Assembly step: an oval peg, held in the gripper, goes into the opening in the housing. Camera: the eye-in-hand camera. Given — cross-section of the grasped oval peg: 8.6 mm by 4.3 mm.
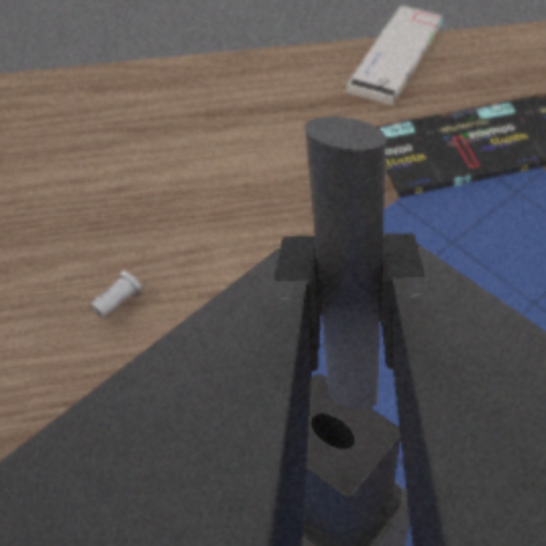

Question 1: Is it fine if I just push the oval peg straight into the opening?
No. Swing the oval peg's top 3.9° away from the camera, pivoting on its tip. Turn it 23.1° clockwise, as seen from its top. Shift the oval peg 3.6 mm left and 3.7 mm away from the camera. Then slide it straight in.
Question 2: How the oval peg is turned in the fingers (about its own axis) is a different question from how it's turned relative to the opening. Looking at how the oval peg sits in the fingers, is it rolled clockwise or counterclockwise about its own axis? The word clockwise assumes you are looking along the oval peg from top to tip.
clockwise
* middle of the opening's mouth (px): [332, 430]
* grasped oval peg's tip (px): [352, 396]
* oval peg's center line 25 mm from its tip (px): [350, 321]
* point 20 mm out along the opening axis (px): [331, 378]
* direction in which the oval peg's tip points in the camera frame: [0.00, 0.55, 0.83]
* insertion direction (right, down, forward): [-0.03, 0.61, 0.79]
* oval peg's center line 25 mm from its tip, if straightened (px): [355, 311]
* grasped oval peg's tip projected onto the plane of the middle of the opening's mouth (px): [351, 448]
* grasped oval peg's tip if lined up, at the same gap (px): [331, 377]
